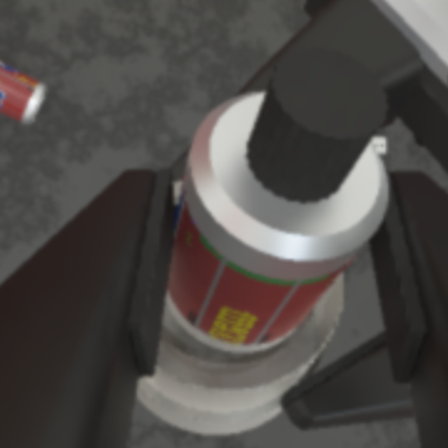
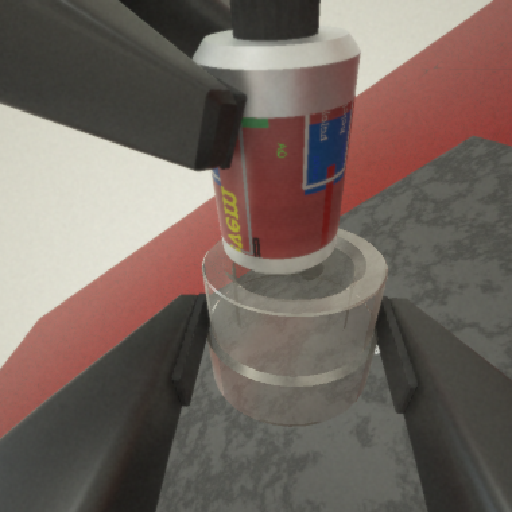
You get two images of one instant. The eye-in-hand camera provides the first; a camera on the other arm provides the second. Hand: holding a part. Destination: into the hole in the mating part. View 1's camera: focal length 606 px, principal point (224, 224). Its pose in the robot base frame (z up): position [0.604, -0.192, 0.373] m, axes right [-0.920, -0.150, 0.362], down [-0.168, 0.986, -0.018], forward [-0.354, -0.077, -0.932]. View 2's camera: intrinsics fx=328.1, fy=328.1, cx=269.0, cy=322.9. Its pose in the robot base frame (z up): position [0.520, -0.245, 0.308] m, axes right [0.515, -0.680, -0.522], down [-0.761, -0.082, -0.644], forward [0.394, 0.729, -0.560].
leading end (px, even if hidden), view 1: (233, 284)
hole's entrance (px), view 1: (227, 272)
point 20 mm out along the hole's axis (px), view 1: (238, 218)
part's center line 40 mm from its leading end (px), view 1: (305, 140)
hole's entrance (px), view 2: (293, 258)
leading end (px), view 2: (279, 245)
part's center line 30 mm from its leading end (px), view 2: (276, 86)
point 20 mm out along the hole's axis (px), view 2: (297, 164)
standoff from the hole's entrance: 2.6 mm
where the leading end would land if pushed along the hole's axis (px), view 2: (279, 255)
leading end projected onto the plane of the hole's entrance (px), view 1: (232, 290)
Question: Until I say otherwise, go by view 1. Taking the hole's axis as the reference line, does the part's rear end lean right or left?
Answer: right
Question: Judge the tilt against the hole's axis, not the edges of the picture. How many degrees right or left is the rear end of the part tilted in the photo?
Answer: 6.1° right.
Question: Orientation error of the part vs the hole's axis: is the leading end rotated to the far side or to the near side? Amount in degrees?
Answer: near side, 4.1 degrees
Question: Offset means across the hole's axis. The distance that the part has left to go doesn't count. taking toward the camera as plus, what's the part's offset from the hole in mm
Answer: +3.2 mm
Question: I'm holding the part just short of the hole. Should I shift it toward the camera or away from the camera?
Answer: I should shift it away from the camera.
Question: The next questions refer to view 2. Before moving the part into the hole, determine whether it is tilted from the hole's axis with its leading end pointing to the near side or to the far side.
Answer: far side
